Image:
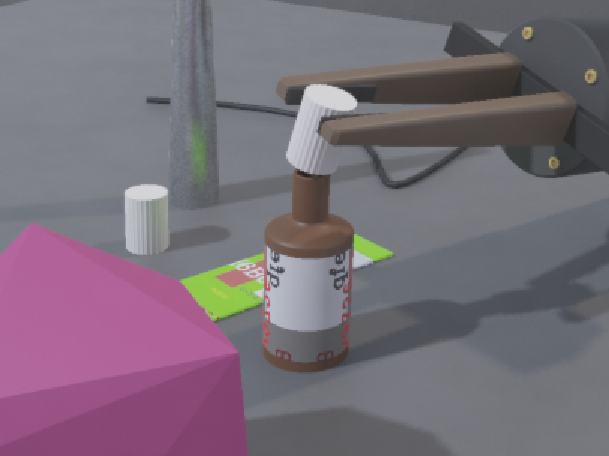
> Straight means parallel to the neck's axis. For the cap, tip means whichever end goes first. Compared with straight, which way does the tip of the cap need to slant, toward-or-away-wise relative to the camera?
Toward the camera

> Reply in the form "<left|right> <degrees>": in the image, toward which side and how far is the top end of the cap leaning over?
right 13

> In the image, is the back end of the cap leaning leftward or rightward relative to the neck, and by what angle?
Rightward, 13°

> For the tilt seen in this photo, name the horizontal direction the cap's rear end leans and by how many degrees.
Right, 13°
